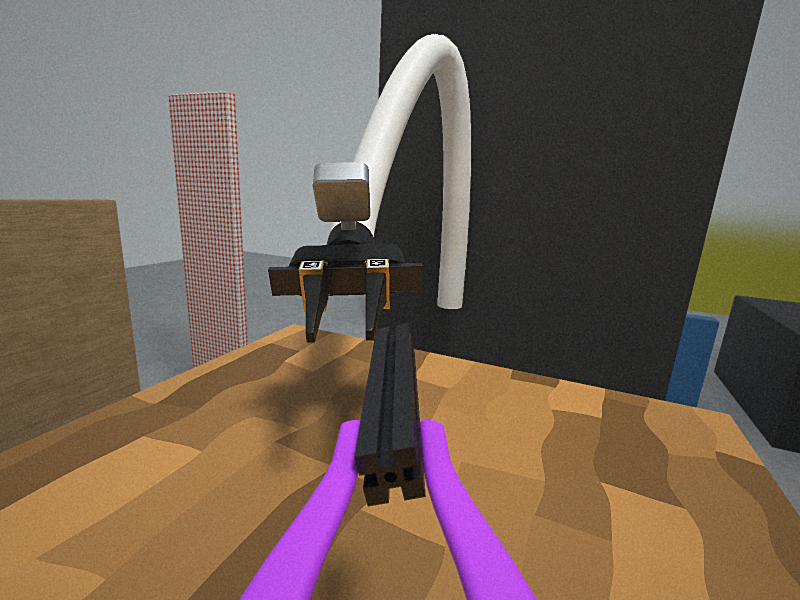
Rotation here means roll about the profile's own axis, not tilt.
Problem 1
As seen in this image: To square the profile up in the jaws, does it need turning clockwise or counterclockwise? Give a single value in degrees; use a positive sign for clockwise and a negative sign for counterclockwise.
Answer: 12

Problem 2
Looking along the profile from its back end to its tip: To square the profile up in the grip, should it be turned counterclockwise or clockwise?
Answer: clockwise
